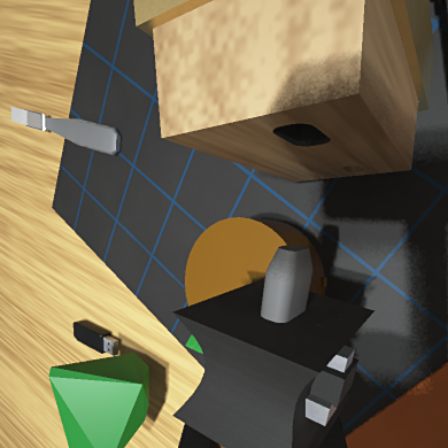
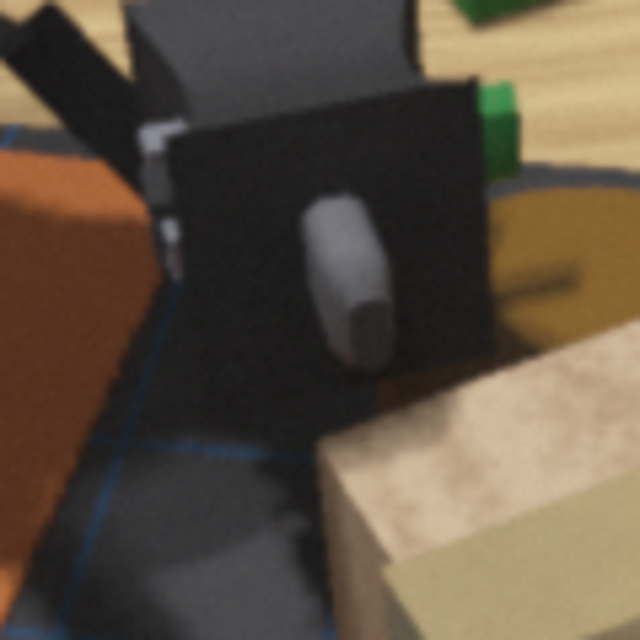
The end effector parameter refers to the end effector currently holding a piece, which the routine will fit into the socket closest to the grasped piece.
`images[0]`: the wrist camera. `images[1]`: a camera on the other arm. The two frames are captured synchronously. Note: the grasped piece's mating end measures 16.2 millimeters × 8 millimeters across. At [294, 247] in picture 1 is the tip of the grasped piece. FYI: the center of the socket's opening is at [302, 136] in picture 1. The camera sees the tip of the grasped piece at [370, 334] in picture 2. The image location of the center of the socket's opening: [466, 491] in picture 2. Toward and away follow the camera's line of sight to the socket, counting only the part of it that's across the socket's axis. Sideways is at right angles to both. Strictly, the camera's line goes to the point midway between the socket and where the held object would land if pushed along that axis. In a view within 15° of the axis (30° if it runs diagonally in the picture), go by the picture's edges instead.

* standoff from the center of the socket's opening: 25.8 mm
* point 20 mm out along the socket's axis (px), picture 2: [391, 384]
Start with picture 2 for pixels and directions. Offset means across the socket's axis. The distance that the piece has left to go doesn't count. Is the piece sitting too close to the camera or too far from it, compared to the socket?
Too close
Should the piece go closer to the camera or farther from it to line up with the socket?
Farther
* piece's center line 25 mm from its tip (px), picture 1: [280, 335]
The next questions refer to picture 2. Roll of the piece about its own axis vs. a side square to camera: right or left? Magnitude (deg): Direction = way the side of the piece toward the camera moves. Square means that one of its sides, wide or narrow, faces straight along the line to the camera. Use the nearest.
12 degrees right
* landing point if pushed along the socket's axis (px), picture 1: [296, 132]
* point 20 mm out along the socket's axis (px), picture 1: [300, 223]
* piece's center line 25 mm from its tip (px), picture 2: [325, 218]
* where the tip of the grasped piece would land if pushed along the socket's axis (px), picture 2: [466, 470]
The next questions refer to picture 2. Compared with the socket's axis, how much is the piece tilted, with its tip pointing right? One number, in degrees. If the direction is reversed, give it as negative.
-9
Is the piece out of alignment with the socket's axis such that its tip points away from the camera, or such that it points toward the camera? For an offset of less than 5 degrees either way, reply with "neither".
toward
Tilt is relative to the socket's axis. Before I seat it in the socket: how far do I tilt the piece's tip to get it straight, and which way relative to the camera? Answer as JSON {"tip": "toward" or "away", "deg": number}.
{"tip": "away", "deg": 9}
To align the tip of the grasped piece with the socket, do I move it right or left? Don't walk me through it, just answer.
left
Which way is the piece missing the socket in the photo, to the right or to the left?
It's missing it to the right.
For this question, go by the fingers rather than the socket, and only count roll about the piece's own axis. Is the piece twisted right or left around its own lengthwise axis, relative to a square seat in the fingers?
right
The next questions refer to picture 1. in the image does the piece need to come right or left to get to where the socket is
right
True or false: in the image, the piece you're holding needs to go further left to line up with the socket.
False
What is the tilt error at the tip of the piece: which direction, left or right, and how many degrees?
Right, 8°
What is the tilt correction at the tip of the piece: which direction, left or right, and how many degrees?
Left, 8°
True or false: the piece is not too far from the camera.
True
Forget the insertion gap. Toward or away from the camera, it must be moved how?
Away from the camera
